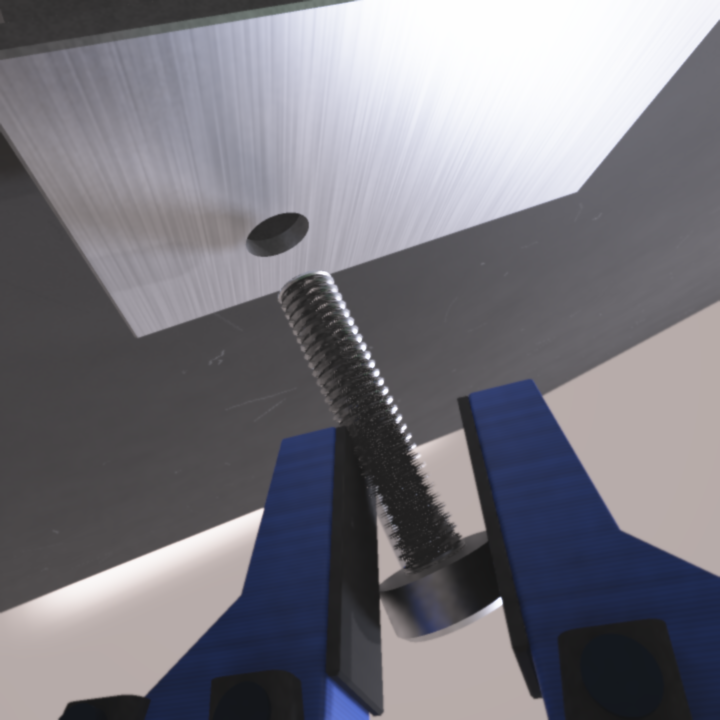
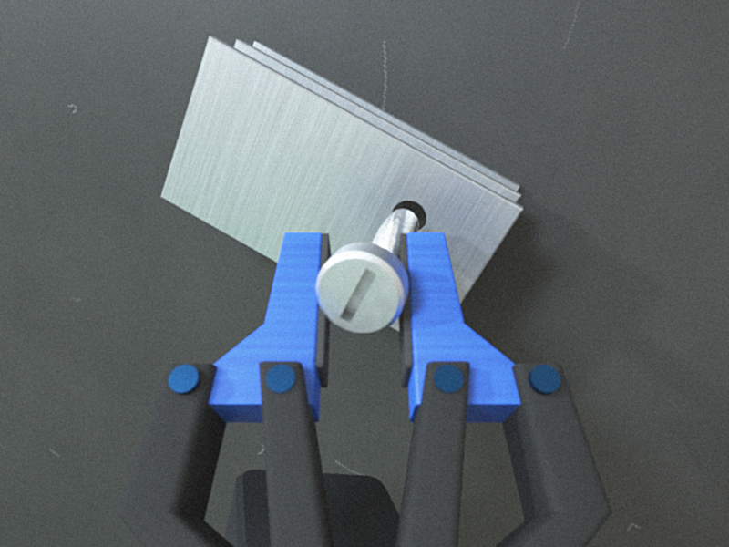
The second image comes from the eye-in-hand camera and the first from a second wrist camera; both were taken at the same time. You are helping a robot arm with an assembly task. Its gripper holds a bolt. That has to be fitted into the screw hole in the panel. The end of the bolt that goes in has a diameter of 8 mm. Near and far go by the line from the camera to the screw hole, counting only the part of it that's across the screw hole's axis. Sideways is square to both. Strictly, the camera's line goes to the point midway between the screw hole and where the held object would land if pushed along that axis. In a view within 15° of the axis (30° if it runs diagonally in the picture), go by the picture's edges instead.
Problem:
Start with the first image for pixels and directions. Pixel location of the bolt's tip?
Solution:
x=304, y=286
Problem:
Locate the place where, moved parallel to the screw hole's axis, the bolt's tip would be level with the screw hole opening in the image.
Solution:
x=280, y=237
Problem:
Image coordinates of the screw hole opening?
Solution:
x=278, y=235
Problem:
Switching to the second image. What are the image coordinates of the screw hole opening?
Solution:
x=408, y=218
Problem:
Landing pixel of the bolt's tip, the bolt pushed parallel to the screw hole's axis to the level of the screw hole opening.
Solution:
x=408, y=215
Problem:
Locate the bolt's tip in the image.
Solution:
x=402, y=224
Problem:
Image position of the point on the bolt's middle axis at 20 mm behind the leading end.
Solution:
x=386, y=250
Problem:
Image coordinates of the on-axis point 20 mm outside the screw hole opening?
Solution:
x=394, y=241
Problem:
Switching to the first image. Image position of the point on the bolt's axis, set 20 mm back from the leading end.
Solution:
x=368, y=418
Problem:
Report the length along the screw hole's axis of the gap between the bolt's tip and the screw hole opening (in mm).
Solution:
8.2
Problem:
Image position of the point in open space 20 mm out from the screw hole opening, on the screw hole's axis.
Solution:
x=338, y=360
